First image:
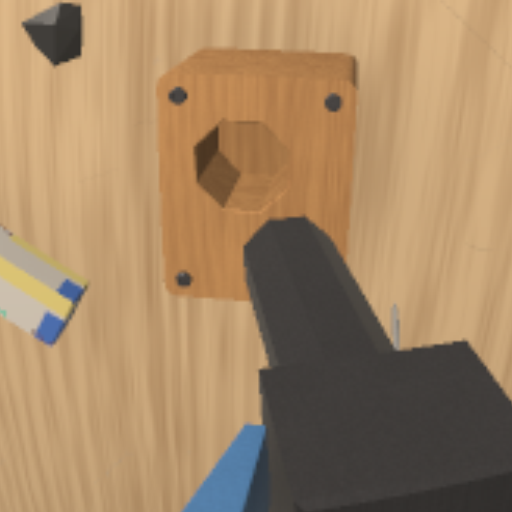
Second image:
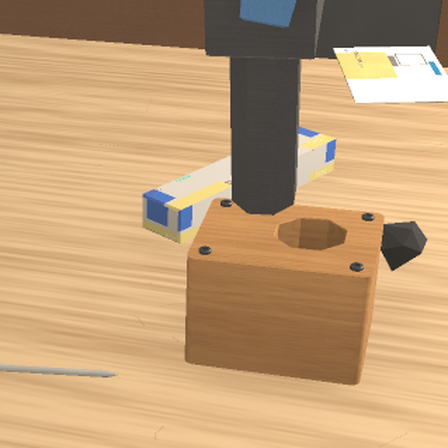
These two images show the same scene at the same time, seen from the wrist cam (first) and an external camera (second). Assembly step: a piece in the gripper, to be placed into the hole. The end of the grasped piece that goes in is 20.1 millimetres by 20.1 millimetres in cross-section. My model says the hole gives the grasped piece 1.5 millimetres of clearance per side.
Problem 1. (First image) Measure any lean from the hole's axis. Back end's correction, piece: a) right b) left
b
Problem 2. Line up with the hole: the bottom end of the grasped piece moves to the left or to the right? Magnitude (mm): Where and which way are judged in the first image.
left, 17.5 mm
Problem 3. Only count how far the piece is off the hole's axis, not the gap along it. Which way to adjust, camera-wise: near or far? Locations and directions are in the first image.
Near.
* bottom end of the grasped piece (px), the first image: (287, 258)
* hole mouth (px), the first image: (241, 167)
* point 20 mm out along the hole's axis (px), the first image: (226, 195)
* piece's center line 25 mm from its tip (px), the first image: (310, 313)
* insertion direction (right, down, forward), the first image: [0.05, -0.40, 0.92]
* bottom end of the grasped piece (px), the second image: (264, 194)
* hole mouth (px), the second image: (310, 233)
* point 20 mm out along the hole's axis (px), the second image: (315, 179)
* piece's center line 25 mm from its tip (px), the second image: (264, 132)
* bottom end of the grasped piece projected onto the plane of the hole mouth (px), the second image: (260, 246)
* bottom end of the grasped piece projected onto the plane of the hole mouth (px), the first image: (295, 225)
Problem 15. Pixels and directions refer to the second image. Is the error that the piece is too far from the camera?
No
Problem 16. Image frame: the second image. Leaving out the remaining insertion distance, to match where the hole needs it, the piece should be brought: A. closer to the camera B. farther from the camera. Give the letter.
B
